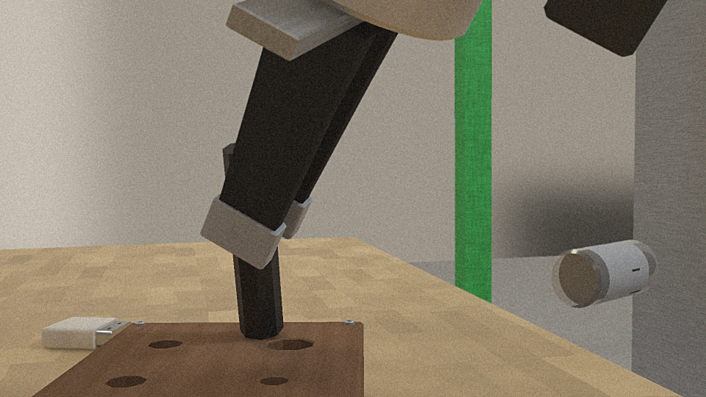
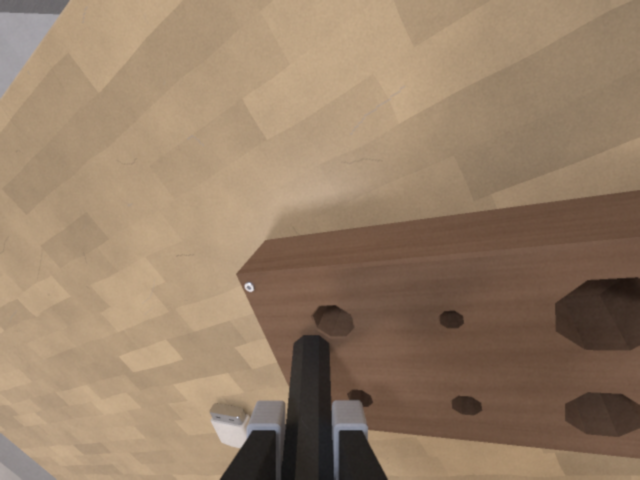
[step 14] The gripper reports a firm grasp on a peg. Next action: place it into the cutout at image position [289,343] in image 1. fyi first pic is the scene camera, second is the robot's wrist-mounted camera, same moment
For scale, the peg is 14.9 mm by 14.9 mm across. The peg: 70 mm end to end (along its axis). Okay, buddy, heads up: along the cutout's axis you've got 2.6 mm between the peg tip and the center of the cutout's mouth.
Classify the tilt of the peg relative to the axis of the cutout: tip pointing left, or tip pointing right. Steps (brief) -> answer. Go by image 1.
Tip at (261, 328)
20 mm back along its center line: (257, 280)
If it were straight, that would be at (260, 274)
The difference has a component of 3.0 px left
At about 2.77 px/mm, that's 3.0 / 2.77 = 1.1 mm
Its back end leans asin(1.1 / 20) = 3° that way, so its tip points right
Answer: right
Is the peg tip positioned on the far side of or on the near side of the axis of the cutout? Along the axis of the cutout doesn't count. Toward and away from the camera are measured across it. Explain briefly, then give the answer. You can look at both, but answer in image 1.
Image 1: tip at (261, 328), cutout at (289, 343)
Image 2: tip at (311, 348), cutout at (332, 322)
Let g be the gap along the axis, d the offset away from image 1's camera, and s the offset to the right in image 1
s ≈ -10.0 mm
In image 1 it looks 5.8 mm out along the axis: 0.97 g + 0.24 d = 5.8
In image 2 it looks -4.3 mm across the axis (right is positive): -0.77 d - 0.64 s = -4.3
Solving: g = 2.5 mm, d = 13.9 mm
Answer: far side
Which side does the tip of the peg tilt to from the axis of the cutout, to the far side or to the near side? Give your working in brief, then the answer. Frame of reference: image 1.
If it were straight, the peg would be seen about 77° from end-on
It's seen about 59° from end-on
Its back end leans 77 - 59 = 18° to the near side, so its tip points to the far side
Answer: far side
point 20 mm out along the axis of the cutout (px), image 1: (289, 287)
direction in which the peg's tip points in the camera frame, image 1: [0.03, 0.93, 0.37]
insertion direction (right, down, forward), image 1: [0.01, 1.00, 0.07]
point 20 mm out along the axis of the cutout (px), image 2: (317, 361)
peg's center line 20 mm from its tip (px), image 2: (310, 387)
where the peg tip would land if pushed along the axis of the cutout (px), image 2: (313, 344)
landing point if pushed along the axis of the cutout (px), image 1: (262, 335)
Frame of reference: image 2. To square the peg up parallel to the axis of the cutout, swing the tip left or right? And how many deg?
15° right
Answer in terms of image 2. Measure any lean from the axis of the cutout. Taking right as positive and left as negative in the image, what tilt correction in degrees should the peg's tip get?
15°
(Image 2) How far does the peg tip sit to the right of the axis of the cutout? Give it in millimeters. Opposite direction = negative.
-3.9
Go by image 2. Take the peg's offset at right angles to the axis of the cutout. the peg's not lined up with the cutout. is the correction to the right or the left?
to the right
